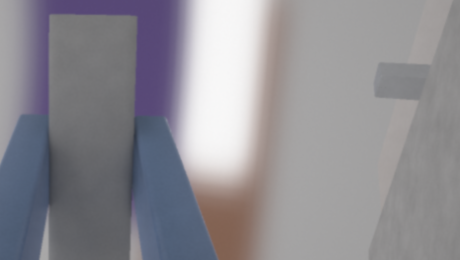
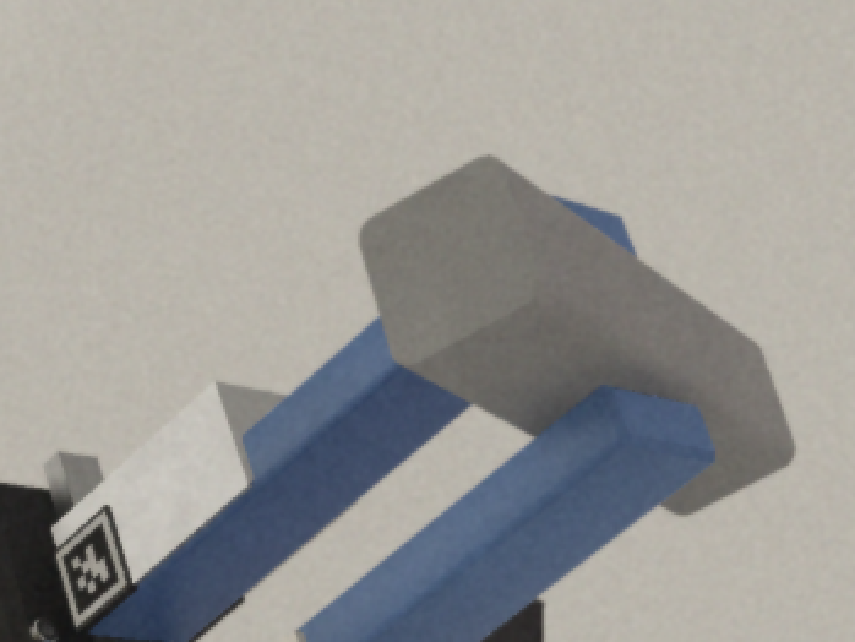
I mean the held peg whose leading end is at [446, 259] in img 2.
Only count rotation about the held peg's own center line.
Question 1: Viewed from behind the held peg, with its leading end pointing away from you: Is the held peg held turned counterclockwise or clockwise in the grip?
Counterclockwise
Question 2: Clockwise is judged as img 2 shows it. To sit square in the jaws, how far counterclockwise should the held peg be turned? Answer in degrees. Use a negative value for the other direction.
+3
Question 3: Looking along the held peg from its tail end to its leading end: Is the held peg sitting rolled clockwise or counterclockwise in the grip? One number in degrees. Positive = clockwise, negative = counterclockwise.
-3
